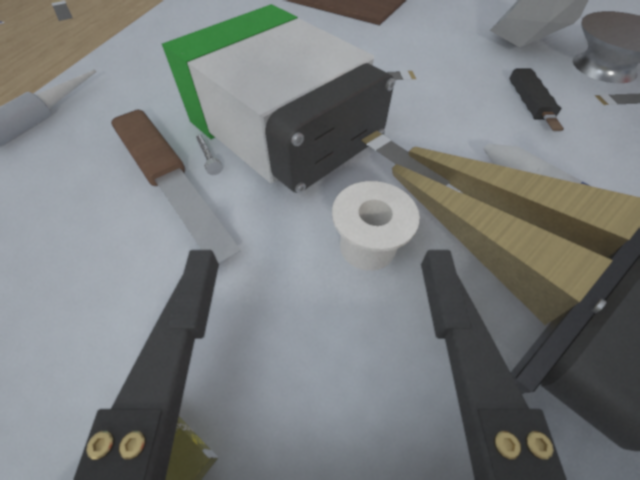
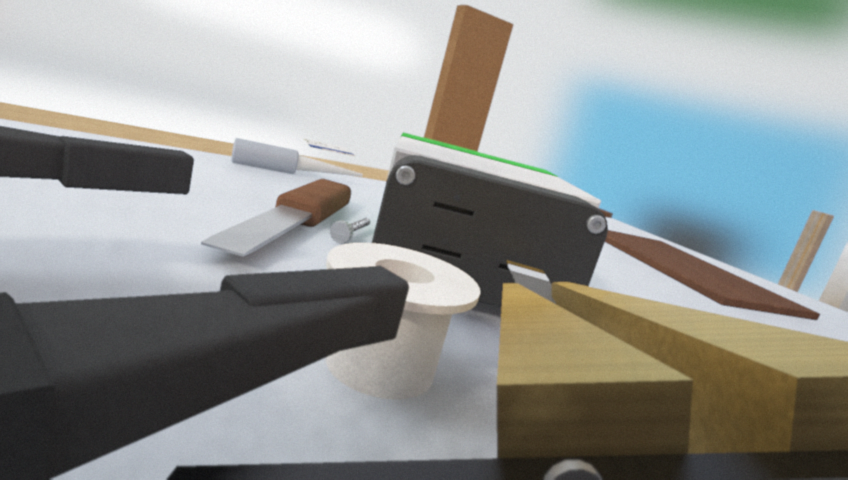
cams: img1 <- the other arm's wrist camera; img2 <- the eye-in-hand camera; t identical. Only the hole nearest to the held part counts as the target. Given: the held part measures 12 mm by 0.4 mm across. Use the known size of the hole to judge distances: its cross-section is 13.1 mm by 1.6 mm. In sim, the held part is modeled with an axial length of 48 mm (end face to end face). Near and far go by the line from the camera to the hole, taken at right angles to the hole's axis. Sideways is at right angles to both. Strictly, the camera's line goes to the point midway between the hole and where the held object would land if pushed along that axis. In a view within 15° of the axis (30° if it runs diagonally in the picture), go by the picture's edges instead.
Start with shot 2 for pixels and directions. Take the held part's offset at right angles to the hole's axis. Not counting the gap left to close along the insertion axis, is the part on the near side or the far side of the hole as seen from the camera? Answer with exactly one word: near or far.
near
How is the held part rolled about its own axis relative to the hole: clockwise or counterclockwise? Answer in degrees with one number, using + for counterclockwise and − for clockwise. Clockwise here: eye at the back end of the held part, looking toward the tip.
-2
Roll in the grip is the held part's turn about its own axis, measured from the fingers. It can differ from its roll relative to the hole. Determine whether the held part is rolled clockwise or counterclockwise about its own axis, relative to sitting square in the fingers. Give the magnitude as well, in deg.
Clockwise, 18 degrees
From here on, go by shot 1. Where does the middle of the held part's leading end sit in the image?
[369, 135]
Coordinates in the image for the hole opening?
[359, 135]
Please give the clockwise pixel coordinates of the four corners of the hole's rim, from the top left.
[351, 139], [367, 128], [367, 131], [350, 141]
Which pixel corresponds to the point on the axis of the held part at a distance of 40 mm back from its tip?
[430, 177]
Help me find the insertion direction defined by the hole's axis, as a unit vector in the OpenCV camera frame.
[-0.69, -0.60, 0.41]
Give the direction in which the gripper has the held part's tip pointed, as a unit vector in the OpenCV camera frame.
[-0.67, -0.62, 0.41]
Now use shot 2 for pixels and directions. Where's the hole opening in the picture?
[518, 270]
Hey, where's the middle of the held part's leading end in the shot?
[524, 265]
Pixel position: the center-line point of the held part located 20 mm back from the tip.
[536, 288]
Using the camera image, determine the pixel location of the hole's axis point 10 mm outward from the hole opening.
[524, 281]
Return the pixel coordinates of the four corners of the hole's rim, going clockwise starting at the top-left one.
[500, 263], [538, 273], [536, 277], [498, 268]
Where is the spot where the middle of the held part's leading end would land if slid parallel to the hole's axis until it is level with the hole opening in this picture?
[520, 259]
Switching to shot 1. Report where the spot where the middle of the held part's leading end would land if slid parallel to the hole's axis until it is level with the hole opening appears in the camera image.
[359, 129]
